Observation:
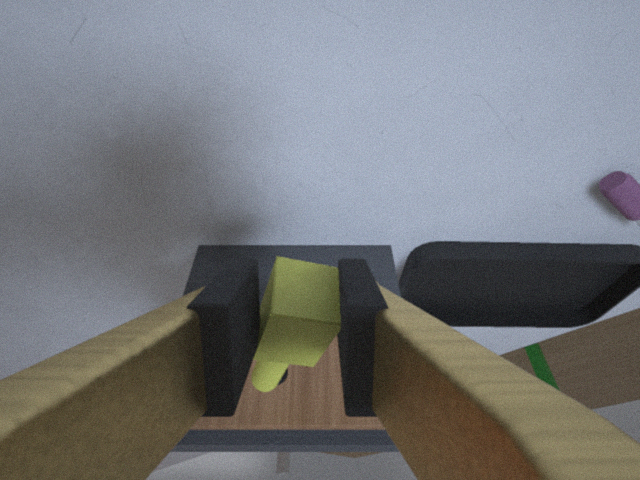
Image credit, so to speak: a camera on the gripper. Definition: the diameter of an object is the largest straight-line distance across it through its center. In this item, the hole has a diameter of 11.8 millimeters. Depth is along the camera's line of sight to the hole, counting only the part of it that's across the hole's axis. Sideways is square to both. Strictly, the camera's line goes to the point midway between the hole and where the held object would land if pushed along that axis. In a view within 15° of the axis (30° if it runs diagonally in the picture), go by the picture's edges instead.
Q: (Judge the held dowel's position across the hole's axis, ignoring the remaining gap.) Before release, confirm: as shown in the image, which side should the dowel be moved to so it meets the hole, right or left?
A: Right

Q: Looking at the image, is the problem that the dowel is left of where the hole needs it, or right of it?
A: It's left of it.

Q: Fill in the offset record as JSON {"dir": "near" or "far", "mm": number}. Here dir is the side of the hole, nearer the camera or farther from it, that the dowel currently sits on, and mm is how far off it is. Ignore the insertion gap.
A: {"dir": "near", "mm": 7.9}

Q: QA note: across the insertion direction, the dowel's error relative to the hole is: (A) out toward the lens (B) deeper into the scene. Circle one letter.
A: A

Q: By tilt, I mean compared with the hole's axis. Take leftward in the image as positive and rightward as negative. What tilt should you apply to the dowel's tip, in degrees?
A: -16°
